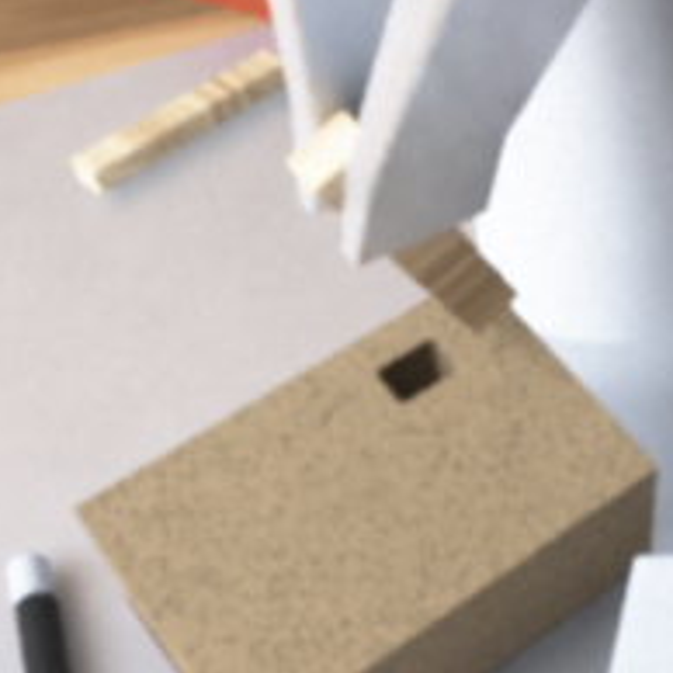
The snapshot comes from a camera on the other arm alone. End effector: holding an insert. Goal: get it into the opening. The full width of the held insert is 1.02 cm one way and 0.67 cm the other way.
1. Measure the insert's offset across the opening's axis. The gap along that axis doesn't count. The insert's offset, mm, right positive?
12.7 mm
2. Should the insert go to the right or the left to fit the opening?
It should go to the left.
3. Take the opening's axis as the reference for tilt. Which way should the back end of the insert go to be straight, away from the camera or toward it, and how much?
Away from the camera, 10 degrees.
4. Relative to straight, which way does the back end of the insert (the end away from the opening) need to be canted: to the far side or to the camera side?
Far side
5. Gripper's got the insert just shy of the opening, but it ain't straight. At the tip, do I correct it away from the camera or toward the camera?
Toward
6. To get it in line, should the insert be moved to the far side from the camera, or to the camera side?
To the camera side, 5.4 mm.
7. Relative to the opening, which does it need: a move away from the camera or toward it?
toward
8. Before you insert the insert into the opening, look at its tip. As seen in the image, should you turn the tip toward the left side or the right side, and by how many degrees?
The left side, 19 degrees
